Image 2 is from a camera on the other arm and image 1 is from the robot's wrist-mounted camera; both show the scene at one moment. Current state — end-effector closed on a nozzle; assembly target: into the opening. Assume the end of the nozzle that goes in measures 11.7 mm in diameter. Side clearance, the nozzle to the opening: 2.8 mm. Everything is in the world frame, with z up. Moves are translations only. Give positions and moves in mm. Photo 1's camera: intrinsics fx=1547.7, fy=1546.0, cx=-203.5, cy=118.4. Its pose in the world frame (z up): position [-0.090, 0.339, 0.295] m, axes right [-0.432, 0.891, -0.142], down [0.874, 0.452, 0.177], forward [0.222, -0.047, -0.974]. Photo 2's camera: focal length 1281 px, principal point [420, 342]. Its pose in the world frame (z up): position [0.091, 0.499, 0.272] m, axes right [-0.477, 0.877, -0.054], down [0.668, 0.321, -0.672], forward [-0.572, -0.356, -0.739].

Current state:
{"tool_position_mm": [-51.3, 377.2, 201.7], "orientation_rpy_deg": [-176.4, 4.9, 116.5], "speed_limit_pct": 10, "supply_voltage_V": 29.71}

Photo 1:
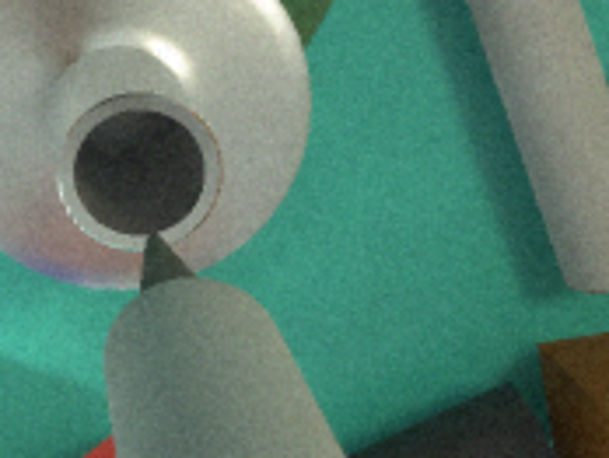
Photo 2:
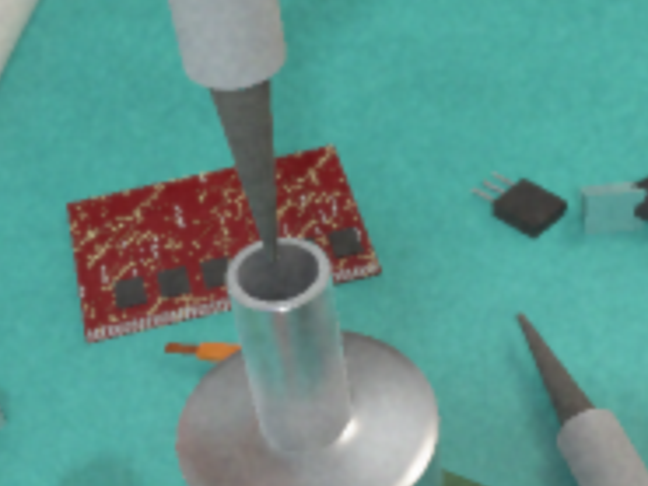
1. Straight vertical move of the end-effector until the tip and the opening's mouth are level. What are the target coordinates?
[-51.3, 377.2, 191.1]
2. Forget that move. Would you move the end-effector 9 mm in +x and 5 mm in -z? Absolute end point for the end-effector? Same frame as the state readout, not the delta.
[-42.3, 377.2, 196.7]
